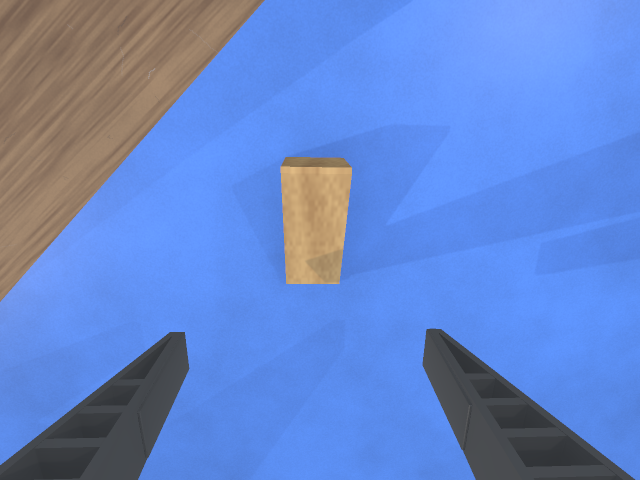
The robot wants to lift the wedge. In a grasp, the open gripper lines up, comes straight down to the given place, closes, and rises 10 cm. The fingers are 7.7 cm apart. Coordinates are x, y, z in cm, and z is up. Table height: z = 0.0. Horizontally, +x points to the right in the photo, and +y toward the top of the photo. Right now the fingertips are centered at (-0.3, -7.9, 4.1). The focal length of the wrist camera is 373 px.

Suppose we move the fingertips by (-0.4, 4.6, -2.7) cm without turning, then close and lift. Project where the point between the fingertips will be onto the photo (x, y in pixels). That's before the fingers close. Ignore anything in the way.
(295, 191)

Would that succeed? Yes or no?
Yes

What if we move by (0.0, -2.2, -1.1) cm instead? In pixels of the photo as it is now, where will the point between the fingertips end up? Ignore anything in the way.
(307, 382)

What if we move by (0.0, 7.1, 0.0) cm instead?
(304, 120)

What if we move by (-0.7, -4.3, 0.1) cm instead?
(287, 453)

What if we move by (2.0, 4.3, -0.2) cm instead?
(374, 218)

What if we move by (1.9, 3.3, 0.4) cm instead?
(370, 257)

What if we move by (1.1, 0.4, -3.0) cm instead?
(334, 293)
